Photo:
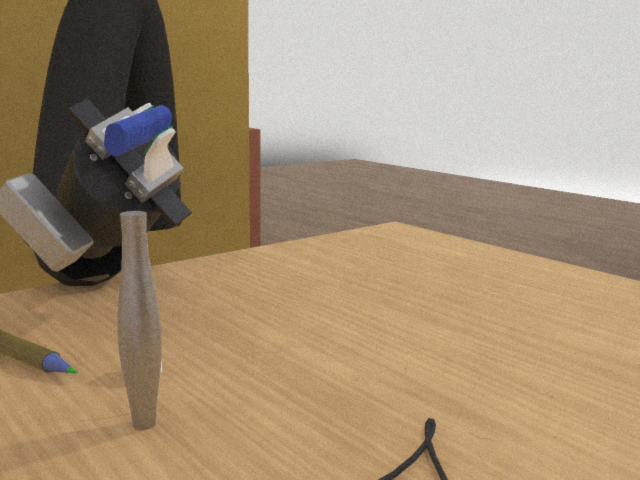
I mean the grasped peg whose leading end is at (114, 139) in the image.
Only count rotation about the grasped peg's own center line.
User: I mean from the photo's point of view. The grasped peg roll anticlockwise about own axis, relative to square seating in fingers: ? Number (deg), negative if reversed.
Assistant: 30
